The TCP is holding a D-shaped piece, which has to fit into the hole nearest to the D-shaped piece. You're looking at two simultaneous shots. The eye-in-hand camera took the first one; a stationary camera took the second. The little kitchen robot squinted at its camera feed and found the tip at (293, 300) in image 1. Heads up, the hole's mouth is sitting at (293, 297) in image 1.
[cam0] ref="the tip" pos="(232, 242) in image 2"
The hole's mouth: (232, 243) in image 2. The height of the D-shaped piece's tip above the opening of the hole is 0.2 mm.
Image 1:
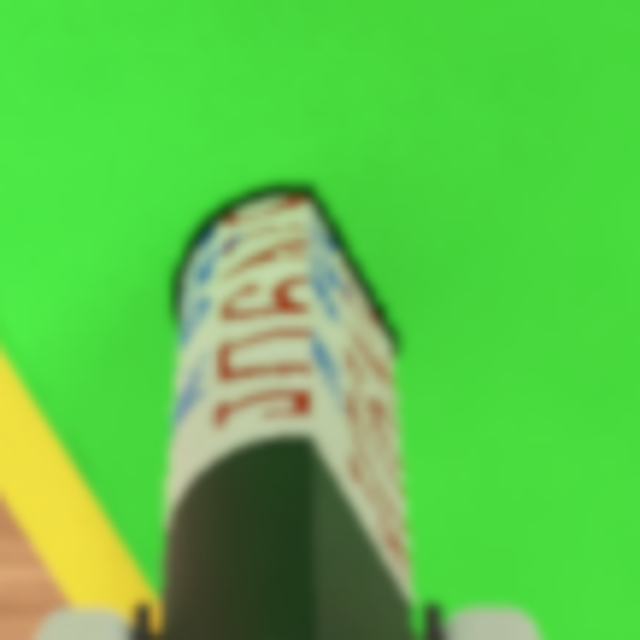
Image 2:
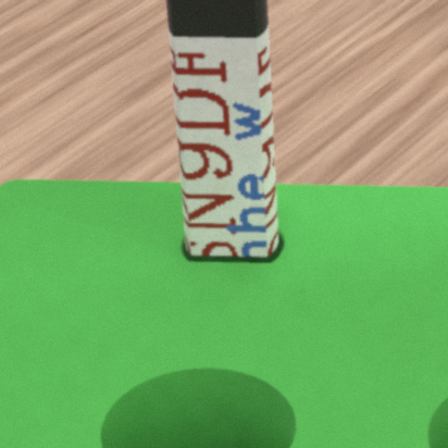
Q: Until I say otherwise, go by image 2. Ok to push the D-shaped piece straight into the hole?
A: Yes. It's lined up and straight, so guide it straight in.
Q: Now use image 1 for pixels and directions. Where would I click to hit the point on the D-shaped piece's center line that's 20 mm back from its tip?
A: (295, 448)
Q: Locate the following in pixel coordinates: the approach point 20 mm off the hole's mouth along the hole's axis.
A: (293, 445)
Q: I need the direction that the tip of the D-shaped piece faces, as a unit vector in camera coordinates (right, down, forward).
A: [0.00, -0.45, 0.89]
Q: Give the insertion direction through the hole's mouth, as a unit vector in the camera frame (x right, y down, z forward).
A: [0.00, -0.45, 0.89]
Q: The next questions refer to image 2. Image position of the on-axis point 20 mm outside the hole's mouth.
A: (224, 110)
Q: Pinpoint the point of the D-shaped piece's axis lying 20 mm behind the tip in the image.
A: (223, 109)
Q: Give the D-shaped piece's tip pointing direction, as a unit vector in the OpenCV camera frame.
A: [0.00, 0.81, 0.59]
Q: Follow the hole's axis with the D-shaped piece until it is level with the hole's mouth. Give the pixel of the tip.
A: (232, 243)
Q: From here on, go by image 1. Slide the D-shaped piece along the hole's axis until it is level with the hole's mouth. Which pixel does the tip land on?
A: (293, 299)
